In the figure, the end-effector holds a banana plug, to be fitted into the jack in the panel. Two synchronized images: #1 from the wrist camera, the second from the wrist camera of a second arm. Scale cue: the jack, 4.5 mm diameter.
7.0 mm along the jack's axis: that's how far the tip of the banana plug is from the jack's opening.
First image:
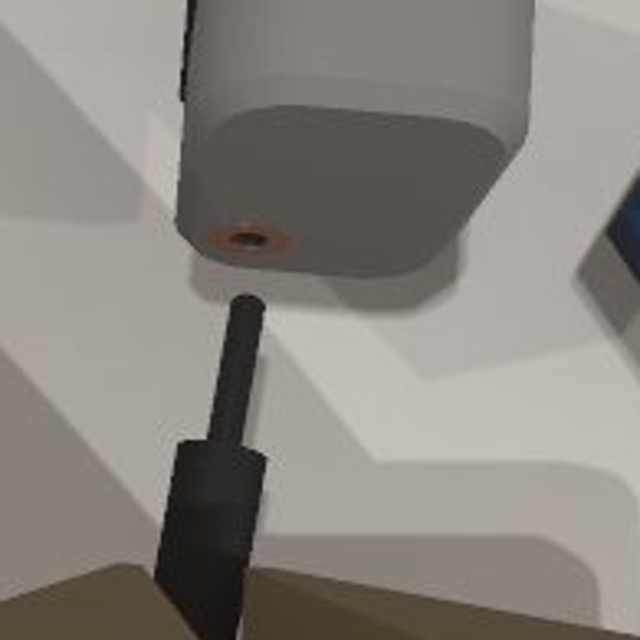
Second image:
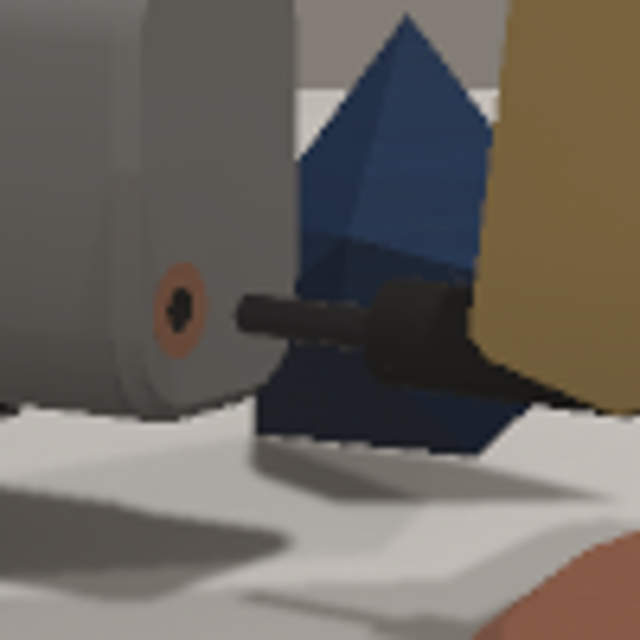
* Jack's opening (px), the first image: [248, 239]
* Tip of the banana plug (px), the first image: [249, 298]
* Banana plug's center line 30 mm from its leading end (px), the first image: [203, 557]
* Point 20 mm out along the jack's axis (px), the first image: [235, 410]
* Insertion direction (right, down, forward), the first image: [0.09, -0.99, 0.14]
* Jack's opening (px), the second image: [180, 310]
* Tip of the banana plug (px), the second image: [243, 313]
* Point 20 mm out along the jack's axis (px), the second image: [356, 328]
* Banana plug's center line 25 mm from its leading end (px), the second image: [457, 339]
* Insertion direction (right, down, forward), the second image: [-0.85, -0.14, 0.52]
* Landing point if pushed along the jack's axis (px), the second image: [183, 307]
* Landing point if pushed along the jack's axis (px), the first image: [253, 239]
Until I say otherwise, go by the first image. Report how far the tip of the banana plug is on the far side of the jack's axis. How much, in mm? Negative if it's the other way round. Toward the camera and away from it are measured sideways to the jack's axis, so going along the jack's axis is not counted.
-0.2
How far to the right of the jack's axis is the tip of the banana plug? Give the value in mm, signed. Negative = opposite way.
+0.6
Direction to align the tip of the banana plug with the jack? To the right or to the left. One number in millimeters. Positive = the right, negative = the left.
-0.6
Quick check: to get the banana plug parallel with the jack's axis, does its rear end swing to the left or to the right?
Right
